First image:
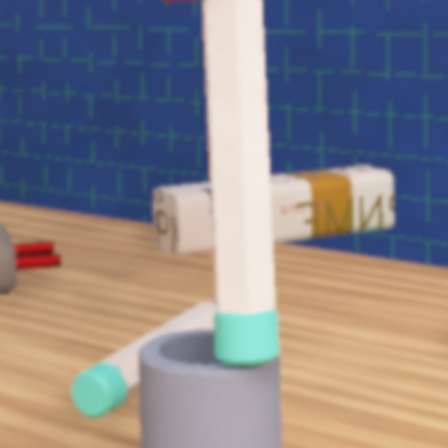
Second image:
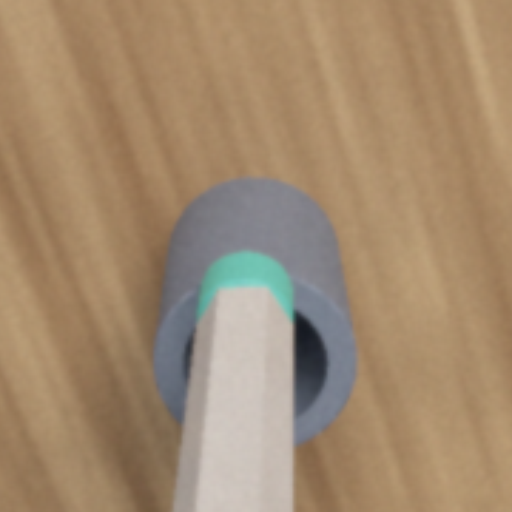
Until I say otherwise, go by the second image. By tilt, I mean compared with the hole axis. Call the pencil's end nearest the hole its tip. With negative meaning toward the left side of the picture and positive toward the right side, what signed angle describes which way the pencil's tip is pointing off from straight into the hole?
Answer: +2°
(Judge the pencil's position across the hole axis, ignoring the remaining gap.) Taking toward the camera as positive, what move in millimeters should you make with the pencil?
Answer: -10.2 mm
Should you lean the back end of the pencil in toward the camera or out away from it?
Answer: toward
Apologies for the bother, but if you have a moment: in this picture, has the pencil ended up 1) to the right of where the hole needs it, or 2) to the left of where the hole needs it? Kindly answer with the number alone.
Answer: 2
